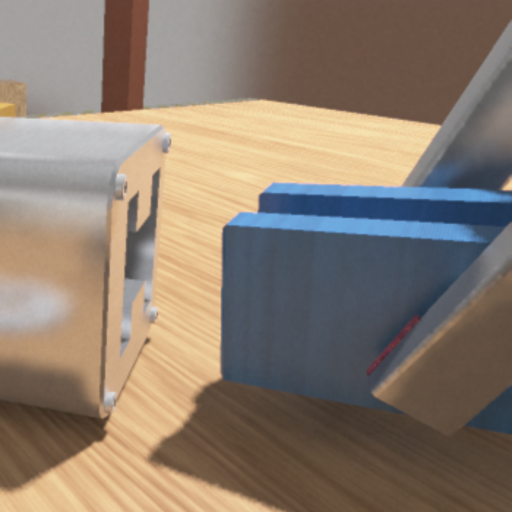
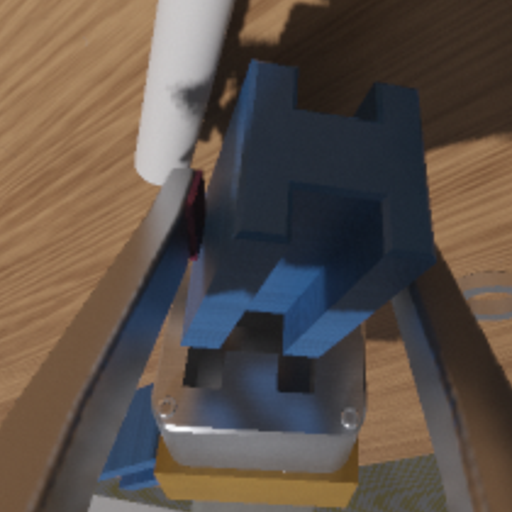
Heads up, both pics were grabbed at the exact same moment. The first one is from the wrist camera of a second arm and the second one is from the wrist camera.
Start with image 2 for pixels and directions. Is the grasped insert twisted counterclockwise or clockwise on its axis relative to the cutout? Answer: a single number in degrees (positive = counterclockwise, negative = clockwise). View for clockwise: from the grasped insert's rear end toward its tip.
2

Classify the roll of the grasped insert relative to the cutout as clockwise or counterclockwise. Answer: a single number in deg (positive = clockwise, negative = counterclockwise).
-2

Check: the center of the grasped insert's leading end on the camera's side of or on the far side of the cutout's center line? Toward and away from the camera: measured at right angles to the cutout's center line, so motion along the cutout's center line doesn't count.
far side

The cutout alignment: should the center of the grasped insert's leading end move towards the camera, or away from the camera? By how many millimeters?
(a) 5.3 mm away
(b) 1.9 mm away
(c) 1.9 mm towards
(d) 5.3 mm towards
c

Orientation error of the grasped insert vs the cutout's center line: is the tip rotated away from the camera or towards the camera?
away

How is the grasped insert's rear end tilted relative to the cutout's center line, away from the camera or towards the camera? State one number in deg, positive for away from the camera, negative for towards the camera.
-7

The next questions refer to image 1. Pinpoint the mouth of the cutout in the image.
(141, 258)

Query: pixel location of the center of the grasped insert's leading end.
(244, 276)

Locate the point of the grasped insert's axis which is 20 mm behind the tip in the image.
(326, 285)

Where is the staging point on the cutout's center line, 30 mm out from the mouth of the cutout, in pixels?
(256, 270)

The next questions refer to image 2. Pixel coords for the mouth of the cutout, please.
(255, 320)

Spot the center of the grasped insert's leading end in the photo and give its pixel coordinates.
(255, 279)

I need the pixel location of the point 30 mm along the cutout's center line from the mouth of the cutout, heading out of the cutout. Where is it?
(254, 282)

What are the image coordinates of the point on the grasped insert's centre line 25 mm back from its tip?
(273, 251)

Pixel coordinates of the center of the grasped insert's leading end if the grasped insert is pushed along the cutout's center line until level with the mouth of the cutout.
(256, 313)

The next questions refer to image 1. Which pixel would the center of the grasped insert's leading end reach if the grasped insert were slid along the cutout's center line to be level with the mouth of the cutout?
(140, 264)

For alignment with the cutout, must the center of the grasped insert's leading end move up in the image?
yes

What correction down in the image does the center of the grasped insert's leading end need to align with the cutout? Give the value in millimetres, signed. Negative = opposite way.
-1.8
